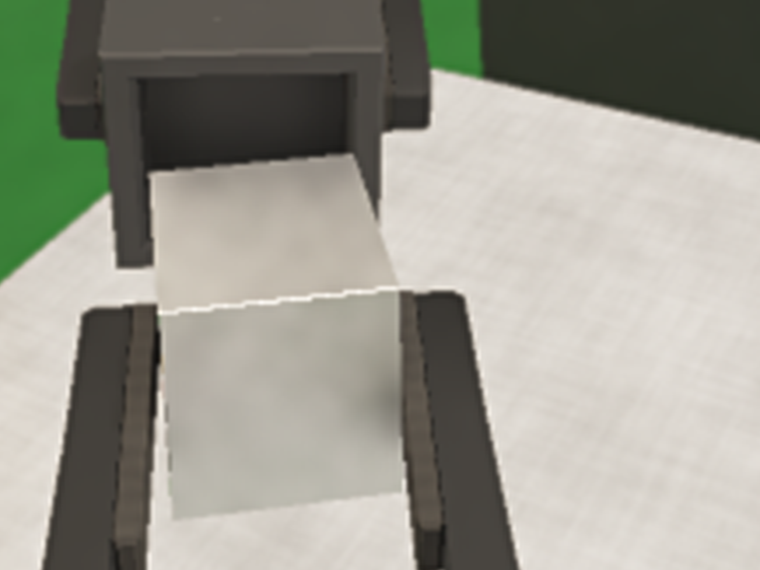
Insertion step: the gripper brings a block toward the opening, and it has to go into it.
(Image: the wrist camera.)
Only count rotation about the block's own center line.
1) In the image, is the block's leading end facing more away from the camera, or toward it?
away
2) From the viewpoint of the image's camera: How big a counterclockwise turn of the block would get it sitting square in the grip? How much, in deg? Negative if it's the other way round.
-1
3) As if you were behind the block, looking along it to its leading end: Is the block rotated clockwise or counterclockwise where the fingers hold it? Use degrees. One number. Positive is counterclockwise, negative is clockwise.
1
